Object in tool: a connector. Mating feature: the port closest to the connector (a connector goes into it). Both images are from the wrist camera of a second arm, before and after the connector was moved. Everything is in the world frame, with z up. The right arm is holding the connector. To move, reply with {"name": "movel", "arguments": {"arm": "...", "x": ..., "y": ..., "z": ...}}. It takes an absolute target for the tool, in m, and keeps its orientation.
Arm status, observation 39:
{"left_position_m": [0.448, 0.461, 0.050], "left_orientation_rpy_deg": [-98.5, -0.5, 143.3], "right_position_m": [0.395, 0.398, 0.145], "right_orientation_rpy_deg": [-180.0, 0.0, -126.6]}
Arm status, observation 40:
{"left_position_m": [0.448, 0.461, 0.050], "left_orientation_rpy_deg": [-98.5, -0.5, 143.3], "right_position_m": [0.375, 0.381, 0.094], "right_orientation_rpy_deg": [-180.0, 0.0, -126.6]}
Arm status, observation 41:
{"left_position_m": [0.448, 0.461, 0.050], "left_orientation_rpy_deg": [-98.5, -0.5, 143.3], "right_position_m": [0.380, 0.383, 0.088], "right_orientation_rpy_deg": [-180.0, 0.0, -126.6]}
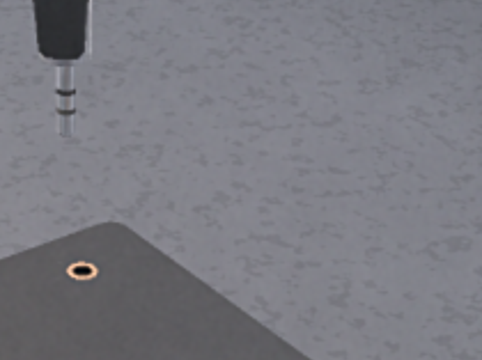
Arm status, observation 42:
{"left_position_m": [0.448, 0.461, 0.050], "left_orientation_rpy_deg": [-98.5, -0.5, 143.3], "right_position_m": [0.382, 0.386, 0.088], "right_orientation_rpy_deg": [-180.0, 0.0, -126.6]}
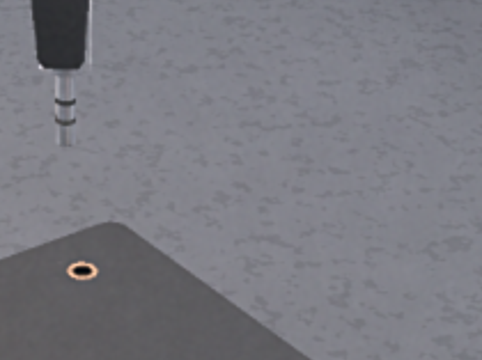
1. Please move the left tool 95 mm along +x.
{"name": "movel", "arguments": {"arm": "left", "x": 0.543, "y": 0.461, "z": 0.050}}
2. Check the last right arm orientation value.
[-180.0, 0.0, -126.6]
